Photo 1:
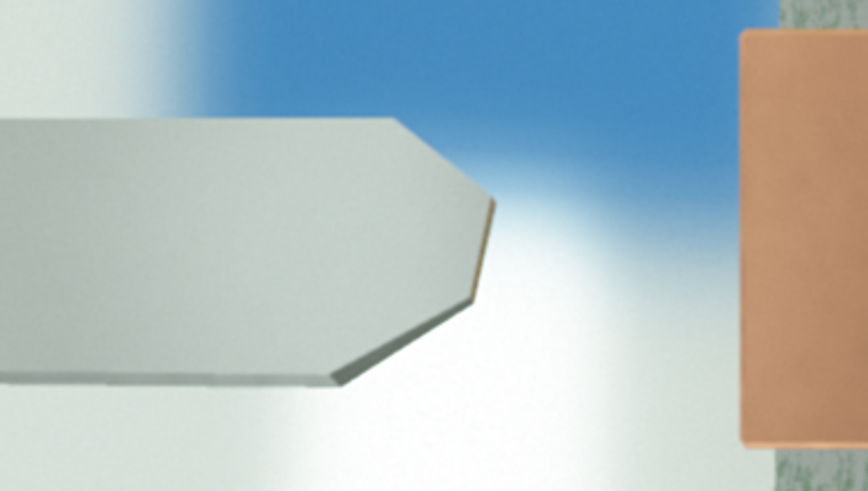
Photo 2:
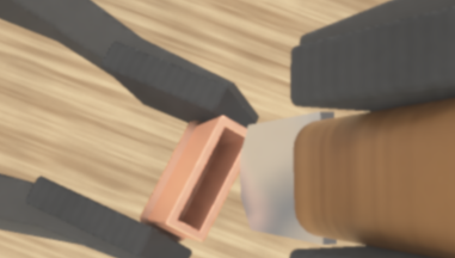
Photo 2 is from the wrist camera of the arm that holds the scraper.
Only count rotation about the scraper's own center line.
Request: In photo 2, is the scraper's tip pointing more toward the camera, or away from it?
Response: Away

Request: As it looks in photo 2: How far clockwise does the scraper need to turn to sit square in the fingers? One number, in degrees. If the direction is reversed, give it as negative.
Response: 1.8
